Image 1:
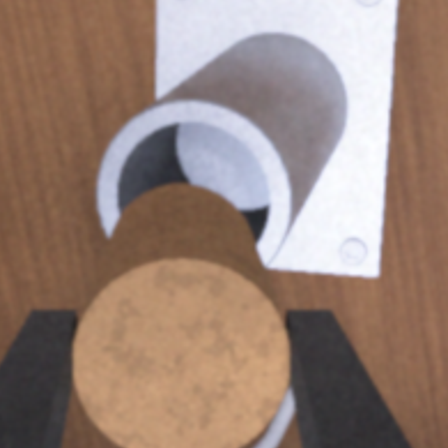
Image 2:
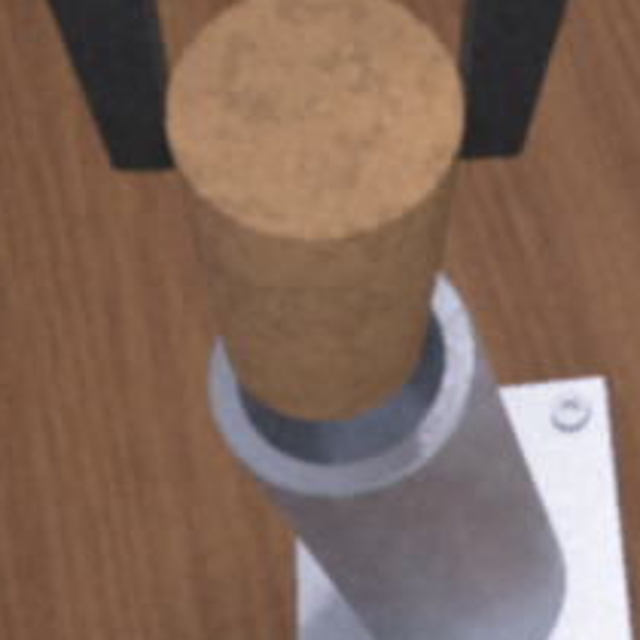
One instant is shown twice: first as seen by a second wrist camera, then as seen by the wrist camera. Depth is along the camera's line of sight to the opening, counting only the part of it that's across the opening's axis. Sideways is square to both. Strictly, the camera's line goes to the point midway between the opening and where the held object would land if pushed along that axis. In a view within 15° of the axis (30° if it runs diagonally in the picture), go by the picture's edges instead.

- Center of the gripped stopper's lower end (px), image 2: (323, 325)
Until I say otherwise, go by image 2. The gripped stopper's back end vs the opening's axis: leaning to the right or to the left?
Right
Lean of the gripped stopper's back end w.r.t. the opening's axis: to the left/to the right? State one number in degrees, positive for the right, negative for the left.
11
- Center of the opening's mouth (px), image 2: (340, 362)
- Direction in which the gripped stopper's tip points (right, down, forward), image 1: [0.00, -0.34, 0.94]
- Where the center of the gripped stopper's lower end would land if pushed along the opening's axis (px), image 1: (205, 224)
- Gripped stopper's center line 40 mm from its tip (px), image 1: (181, 353)
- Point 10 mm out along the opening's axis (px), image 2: (319, 325)
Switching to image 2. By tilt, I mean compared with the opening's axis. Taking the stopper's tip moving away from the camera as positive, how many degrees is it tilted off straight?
6°
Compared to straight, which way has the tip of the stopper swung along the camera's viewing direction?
Away from the camera
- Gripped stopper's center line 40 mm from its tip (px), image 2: (315, 128)
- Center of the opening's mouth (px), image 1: (192, 200)
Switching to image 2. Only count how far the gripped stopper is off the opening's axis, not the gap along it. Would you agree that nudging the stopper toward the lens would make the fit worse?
Yes
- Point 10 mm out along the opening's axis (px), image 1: (178, 216)
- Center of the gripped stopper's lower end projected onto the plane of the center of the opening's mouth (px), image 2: (359, 391)
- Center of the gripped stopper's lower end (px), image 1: (181, 255)
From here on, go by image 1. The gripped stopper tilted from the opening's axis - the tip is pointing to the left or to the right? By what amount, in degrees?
Left, 12°
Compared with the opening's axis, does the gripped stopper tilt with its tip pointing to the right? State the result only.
No
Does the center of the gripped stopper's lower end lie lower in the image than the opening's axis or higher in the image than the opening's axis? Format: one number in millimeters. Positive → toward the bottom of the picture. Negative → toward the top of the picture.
4
